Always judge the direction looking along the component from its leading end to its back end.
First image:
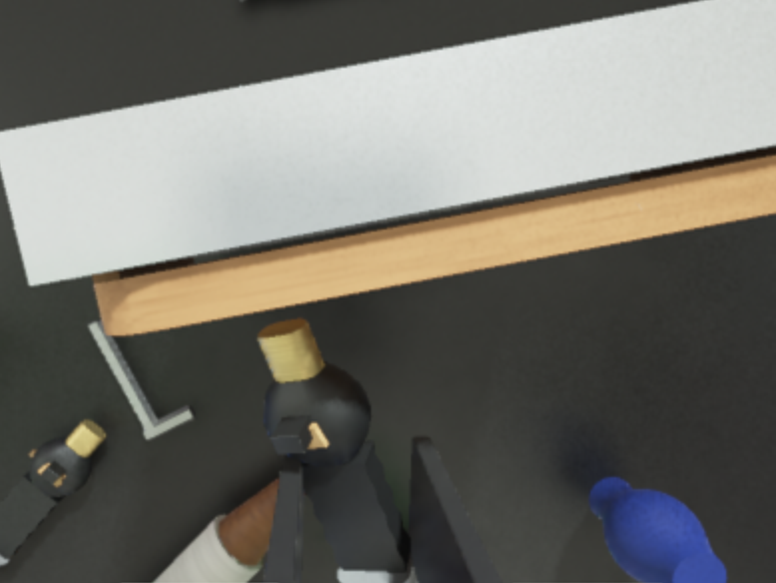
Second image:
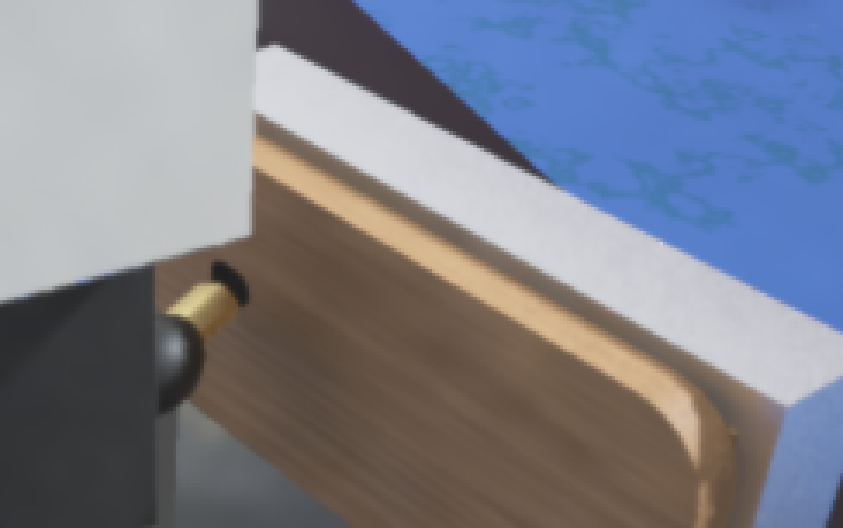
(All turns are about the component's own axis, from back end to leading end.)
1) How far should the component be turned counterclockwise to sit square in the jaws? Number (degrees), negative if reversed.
21
